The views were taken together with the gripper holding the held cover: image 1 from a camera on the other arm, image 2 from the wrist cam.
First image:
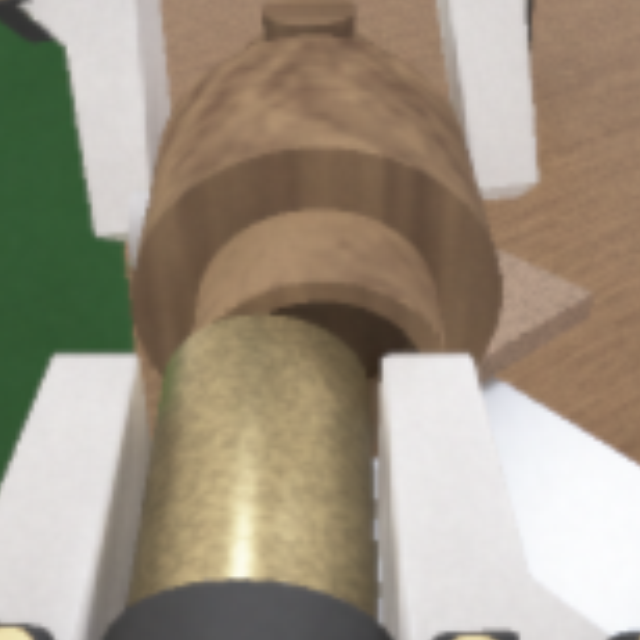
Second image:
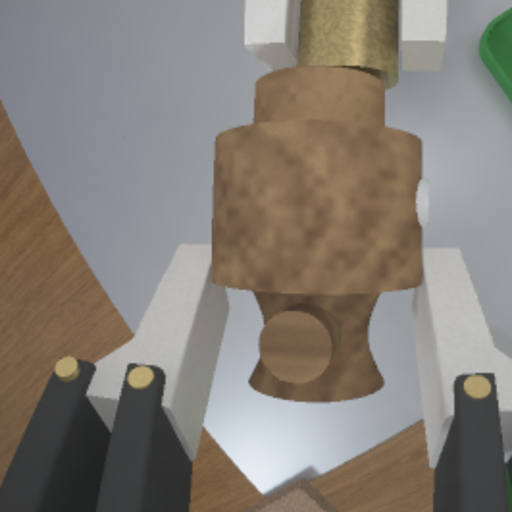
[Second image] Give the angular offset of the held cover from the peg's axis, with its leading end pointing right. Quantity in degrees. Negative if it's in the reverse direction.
-1

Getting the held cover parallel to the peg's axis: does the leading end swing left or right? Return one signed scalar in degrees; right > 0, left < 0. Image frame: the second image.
1

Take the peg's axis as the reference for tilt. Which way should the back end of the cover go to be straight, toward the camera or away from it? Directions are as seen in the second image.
Away from the camera, by 2°.

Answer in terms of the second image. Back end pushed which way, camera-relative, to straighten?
Away from the camera.
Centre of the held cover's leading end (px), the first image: [319, 383]
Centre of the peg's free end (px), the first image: [265, 396]
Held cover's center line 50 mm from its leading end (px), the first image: [312, 158]
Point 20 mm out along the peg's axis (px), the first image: [272, 292]
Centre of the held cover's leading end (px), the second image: [320, 86]
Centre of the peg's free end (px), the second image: [347, 80]
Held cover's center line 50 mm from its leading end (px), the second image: [316, 308]
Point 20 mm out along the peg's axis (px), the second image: [344, 167]
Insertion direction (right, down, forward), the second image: [0.03, -1.00, 0.04]
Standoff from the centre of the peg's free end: 1.5 mm
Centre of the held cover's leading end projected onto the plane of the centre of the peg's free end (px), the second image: [320, 80]
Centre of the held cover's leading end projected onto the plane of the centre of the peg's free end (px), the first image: [319, 392]
